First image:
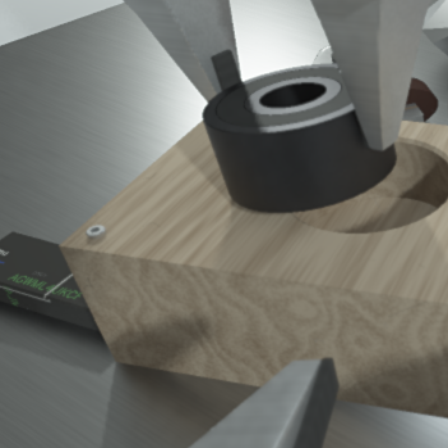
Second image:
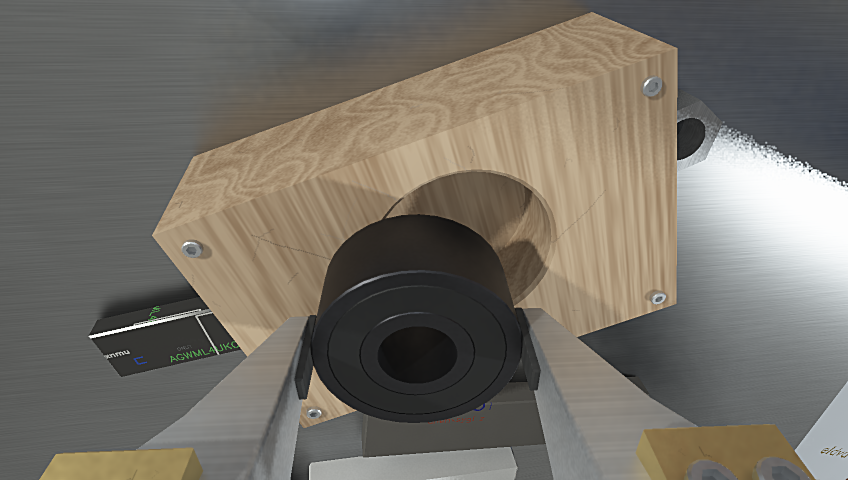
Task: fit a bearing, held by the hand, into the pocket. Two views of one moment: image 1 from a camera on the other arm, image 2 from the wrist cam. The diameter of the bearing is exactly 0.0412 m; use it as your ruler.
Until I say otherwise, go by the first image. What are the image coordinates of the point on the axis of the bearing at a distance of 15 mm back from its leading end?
(298, 113)
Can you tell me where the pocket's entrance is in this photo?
(371, 180)
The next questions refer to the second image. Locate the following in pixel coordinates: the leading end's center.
(415, 292)
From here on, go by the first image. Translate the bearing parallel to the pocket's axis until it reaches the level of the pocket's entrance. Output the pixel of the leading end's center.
(316, 180)
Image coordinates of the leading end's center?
(314, 169)
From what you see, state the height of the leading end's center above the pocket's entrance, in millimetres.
3.1 mm
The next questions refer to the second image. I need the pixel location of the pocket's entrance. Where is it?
(464, 256)
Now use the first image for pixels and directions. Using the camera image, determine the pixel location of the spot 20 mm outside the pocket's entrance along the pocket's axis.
(360, 108)
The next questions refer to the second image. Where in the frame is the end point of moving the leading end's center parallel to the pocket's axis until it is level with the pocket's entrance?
(413, 283)
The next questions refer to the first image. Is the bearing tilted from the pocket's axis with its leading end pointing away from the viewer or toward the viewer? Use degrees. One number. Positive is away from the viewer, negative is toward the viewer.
-6
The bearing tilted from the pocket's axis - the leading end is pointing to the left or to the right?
Right
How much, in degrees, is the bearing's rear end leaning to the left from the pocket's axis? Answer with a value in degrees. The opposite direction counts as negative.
4
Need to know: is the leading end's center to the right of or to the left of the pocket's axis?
Left
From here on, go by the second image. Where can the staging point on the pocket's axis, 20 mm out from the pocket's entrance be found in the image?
(487, 315)
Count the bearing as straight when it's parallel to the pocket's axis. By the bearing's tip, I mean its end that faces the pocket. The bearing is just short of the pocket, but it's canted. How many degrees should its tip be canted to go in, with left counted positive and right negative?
+6°
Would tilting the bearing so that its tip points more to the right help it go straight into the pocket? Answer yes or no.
no
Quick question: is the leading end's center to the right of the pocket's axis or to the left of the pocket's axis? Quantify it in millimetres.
Left, 13.2 mm
